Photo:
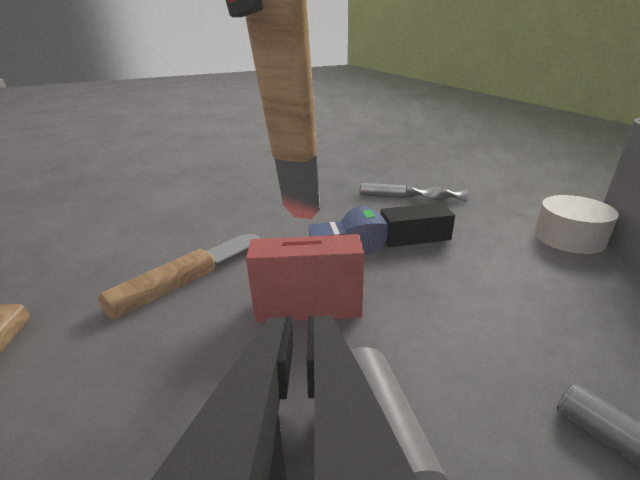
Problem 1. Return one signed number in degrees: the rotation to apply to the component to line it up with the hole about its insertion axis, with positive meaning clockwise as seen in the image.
-14

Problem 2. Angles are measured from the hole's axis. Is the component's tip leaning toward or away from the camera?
It's leaning away from the camera.

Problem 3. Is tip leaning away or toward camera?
away

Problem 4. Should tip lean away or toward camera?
toward

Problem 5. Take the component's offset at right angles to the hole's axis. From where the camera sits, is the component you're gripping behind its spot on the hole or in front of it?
In front

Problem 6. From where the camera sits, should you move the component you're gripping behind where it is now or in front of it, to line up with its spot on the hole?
Behind

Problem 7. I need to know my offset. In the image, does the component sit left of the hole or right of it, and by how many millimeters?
Right of it, 1 mm

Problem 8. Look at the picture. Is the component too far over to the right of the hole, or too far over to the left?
right

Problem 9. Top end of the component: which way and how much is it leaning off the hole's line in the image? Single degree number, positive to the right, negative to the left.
-3°

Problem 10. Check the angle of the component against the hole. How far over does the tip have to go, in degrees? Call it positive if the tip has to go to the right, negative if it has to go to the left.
-3°
